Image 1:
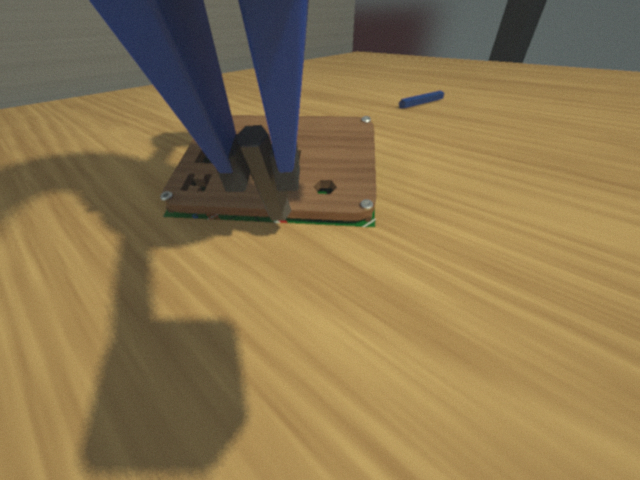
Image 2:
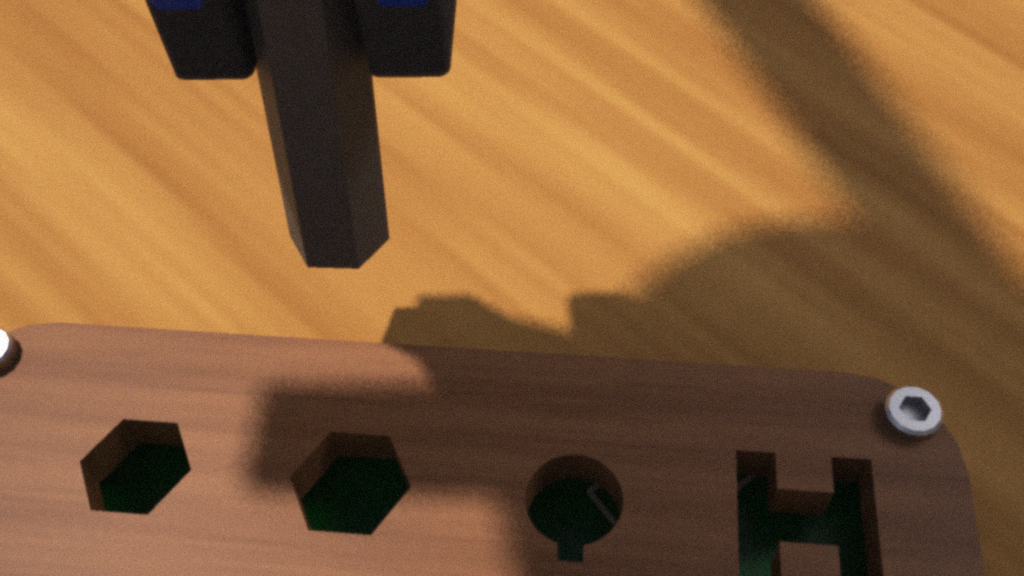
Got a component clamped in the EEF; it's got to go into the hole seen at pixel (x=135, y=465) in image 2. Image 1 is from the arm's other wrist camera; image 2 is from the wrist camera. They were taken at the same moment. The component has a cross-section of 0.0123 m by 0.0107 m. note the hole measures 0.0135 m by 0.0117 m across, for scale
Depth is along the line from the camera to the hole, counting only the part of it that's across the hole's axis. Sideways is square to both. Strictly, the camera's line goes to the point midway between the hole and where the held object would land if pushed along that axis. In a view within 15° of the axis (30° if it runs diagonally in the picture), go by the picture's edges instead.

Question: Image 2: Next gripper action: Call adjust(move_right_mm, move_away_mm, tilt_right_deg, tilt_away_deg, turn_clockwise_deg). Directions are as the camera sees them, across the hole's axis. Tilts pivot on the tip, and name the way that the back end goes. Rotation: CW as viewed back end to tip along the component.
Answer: adjust(-32.7, -11.5, -6, -6, 4)
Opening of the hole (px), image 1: [325, 186]
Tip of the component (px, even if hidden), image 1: [279, 211]
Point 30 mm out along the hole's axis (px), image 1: [324, 139]
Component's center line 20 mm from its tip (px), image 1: [269, 185]
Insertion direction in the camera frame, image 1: [0.04, 0.58, 0.81]
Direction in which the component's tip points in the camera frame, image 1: [0.10, 0.46, 0.88]
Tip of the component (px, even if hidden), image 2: [340, 240]
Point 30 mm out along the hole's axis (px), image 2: [26, 322]
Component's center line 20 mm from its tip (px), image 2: [319, 108]
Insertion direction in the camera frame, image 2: [0.04, 0.58, 0.81]
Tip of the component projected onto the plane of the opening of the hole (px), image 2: [351, 280]
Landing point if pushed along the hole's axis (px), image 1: [281, 223]
